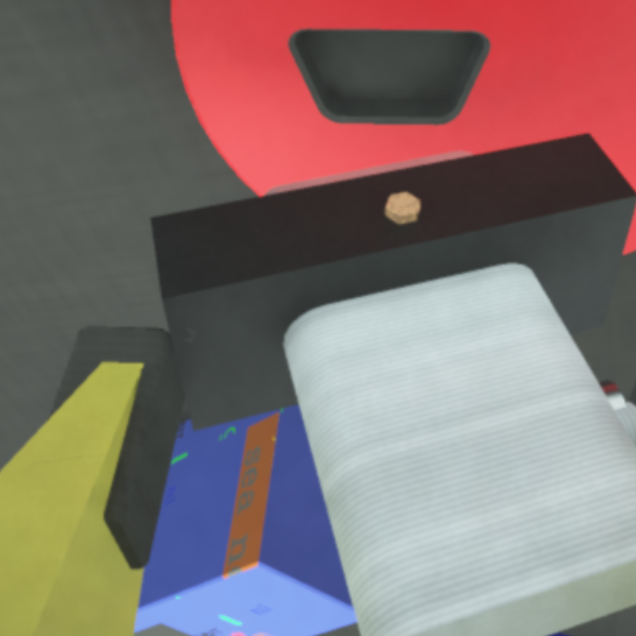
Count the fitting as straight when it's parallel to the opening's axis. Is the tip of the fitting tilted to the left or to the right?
The tip is tilted to the left.

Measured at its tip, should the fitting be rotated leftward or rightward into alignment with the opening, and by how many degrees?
Rightward, 19°

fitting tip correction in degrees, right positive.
19

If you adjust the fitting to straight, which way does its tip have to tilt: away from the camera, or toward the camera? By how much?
Toward the camera, 2 degrees

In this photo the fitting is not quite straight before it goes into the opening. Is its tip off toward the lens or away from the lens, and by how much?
Away from the lens, 2°

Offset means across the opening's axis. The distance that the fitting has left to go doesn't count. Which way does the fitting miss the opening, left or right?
left

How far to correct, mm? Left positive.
-2 mm

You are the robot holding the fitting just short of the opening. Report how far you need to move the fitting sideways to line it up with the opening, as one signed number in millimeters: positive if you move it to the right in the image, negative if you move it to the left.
+2 mm
